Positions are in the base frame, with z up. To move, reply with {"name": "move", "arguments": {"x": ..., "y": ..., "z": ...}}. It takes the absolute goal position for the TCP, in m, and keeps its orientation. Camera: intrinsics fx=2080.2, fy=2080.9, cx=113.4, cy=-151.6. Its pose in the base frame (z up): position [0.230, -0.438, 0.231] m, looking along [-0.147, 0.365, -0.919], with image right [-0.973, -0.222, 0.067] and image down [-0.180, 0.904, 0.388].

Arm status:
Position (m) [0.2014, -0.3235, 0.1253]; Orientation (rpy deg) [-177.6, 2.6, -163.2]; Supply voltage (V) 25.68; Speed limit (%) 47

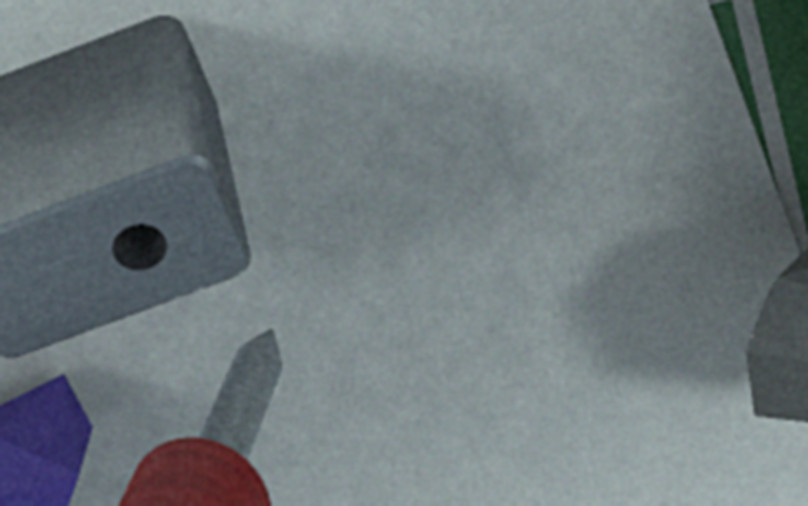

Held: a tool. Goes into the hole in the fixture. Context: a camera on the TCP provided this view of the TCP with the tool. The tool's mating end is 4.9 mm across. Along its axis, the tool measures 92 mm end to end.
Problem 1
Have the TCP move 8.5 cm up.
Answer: {"name": "move", "arguments": {"x": 0.2014, "y": -0.3235, "z": 0.2103}}
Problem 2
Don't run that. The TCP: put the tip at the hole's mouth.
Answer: {"name": "move", "arguments": {"x": 0.2131, "y": -0.3195, "z": 0.1069}}
